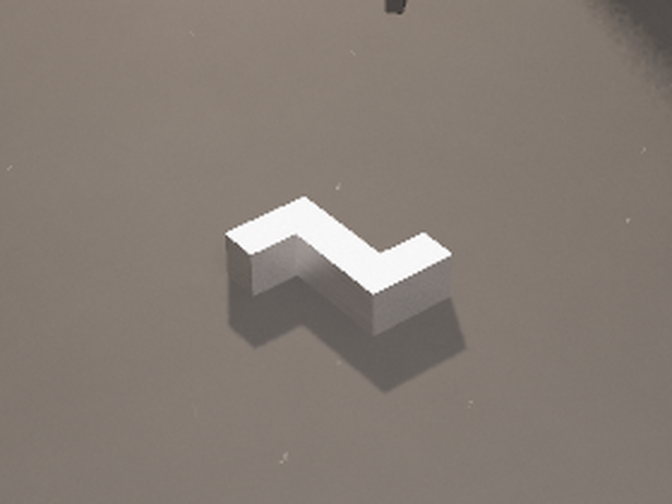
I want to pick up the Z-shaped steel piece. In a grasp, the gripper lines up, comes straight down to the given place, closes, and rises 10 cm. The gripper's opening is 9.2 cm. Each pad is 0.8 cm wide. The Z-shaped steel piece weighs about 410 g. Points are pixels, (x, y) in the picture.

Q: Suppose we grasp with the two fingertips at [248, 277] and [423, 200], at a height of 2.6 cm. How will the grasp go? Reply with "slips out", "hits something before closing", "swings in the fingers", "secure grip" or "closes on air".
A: closes on air
